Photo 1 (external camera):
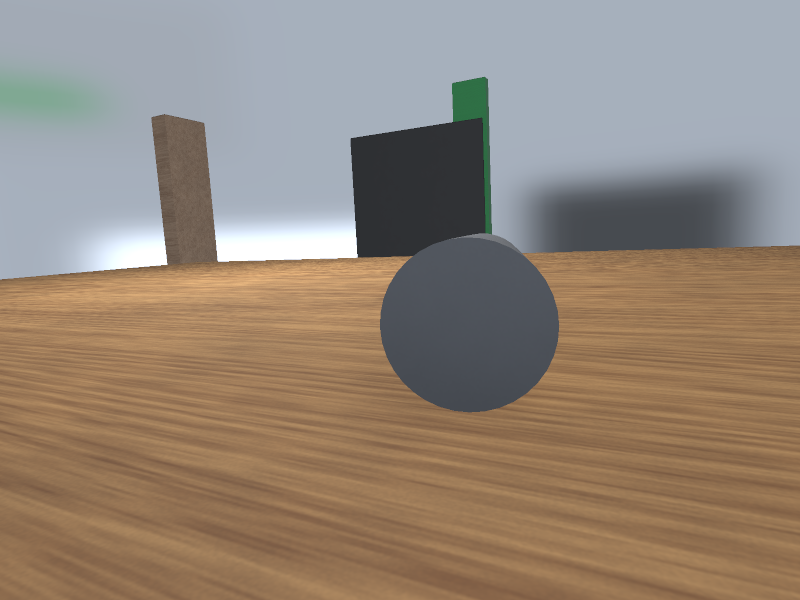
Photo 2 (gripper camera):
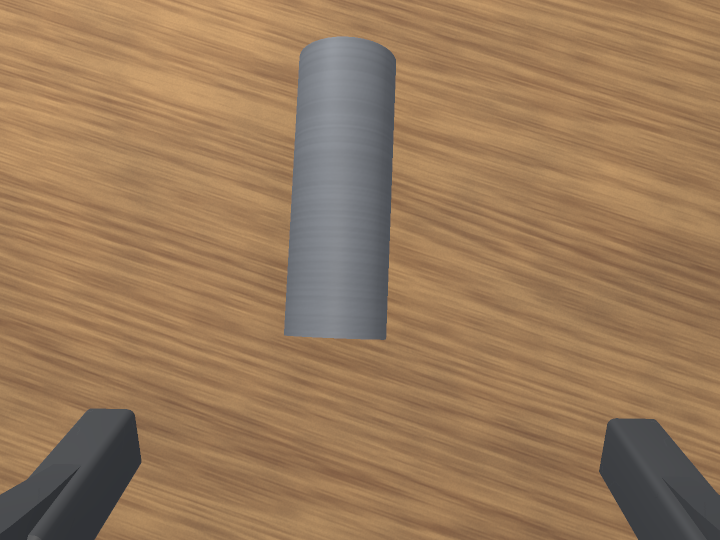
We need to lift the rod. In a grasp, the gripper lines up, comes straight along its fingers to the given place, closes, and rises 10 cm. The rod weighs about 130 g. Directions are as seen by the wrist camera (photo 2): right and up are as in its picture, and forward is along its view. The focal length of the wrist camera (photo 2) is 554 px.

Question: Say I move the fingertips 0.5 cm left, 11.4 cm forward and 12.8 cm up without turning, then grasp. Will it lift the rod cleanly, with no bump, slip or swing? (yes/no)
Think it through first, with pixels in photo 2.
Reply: Open fingertips: (240, 27) and (462, 28)
Their height above the table: 3.5 cm
Way in: clear.
The fingers overlap it by 0.8 cm from their tips.
They meet a corner or a slope.
That's too steep for friction to hold.
Answer: no

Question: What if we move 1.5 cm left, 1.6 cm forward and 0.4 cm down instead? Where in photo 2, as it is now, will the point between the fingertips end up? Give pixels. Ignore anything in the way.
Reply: (301, 437)
